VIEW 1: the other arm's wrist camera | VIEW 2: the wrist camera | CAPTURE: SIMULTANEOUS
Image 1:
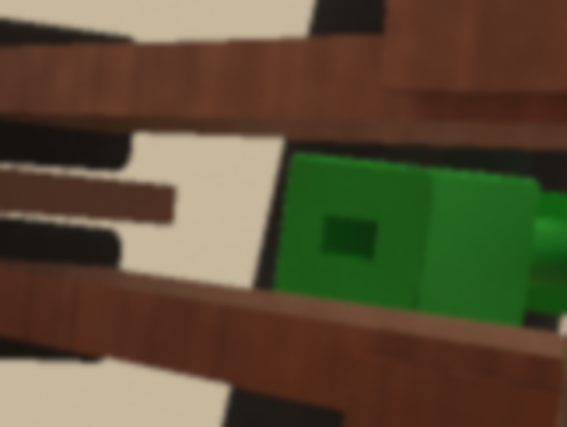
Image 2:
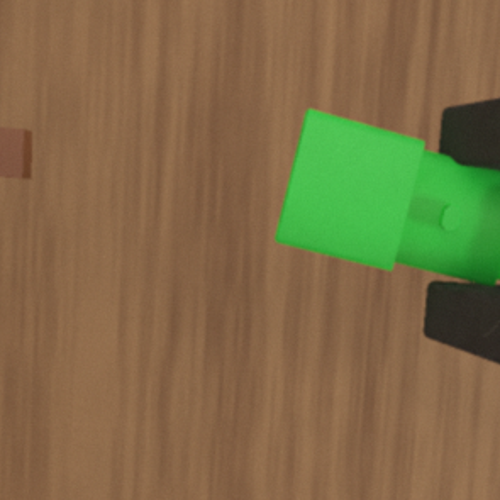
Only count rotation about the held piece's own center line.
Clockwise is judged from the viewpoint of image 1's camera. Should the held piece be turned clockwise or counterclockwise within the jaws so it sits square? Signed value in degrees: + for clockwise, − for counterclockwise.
-2
